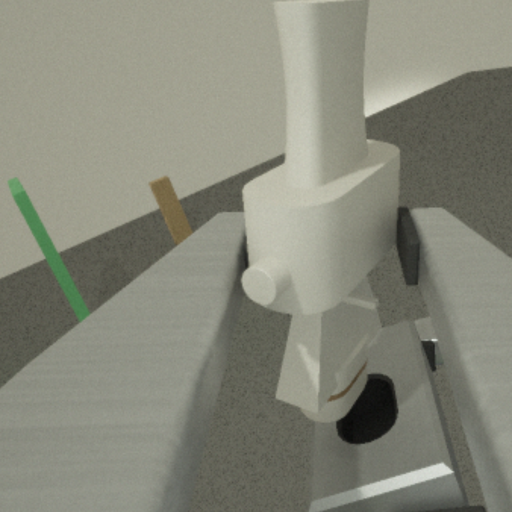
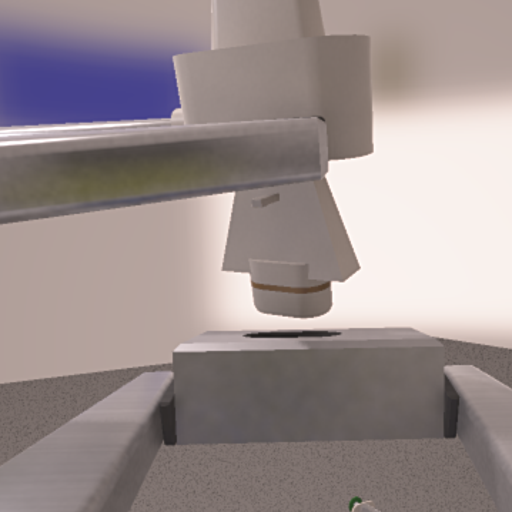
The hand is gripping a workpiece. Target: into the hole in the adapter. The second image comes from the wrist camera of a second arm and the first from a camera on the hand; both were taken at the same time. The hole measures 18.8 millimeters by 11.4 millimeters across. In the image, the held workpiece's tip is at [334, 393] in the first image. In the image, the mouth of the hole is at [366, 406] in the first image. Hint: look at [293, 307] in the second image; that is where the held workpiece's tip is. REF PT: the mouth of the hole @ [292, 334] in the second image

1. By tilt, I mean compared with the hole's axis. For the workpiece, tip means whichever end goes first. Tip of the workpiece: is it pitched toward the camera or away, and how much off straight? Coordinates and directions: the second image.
Away, 19°

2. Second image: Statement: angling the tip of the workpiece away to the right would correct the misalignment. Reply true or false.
false

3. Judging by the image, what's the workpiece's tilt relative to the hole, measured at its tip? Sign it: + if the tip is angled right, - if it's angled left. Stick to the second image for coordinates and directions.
4°

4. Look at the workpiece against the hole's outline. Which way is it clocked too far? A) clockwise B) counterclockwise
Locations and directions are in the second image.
A

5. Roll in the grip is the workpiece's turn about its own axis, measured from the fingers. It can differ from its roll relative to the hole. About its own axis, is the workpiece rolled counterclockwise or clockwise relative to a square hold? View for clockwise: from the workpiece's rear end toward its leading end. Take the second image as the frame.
clockwise

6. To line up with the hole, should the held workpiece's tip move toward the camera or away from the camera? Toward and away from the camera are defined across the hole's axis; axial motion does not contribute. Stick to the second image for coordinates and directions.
toward

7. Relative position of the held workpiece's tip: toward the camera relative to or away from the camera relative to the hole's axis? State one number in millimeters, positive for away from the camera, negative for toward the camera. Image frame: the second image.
5
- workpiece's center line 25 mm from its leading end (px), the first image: [331, 286]
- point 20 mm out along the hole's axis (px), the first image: [332, 326]
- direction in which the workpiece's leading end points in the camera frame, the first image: [0.01, 0.92, 0.39]
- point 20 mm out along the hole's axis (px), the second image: [290, 235]
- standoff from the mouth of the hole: 5 mm
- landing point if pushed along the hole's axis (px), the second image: [293, 332]
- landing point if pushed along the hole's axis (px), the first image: [342, 412]

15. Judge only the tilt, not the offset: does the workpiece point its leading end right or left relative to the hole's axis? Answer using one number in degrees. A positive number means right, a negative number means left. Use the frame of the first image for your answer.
-18

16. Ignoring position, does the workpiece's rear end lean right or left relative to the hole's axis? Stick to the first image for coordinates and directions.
right

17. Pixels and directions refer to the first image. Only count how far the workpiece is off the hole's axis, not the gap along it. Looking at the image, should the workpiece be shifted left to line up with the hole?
No

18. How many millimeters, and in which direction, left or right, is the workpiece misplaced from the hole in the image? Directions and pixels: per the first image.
5 mm, left
